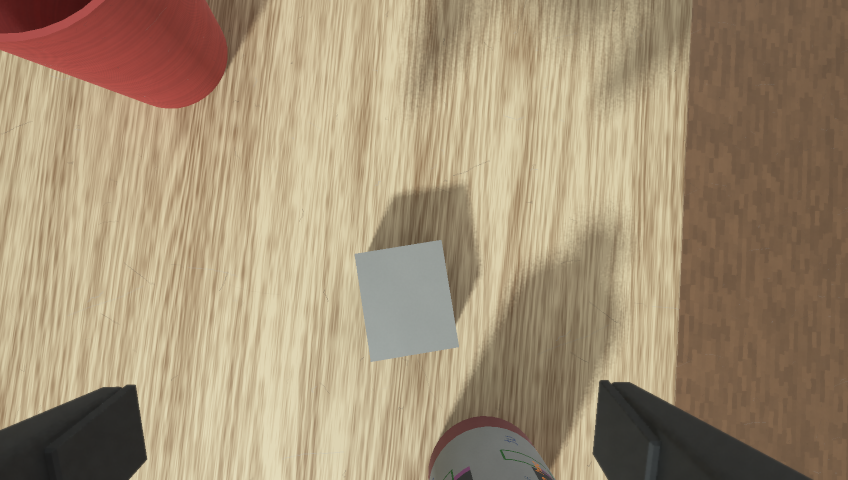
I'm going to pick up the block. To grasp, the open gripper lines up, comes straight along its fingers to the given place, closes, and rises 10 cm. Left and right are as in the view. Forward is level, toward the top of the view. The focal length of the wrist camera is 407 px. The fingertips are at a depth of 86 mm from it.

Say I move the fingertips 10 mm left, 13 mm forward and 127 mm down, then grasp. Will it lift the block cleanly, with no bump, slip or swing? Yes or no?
Yes

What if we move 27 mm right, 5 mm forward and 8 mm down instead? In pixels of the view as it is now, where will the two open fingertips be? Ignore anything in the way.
(285, 383) and (692, 379)

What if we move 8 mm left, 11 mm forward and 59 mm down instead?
(233, 326) and (499, 324)

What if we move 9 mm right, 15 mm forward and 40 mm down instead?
(261, 323) and (566, 321)

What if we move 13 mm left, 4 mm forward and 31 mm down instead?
(170, 365) and (502, 362)

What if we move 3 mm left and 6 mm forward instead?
(128, 392) and (578, 388)

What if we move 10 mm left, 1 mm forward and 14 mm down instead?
(142, 394) and (530, 390)

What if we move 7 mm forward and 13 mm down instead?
(180, 373) and (571, 369)

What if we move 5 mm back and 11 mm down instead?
(173, 425) and (575, 420)
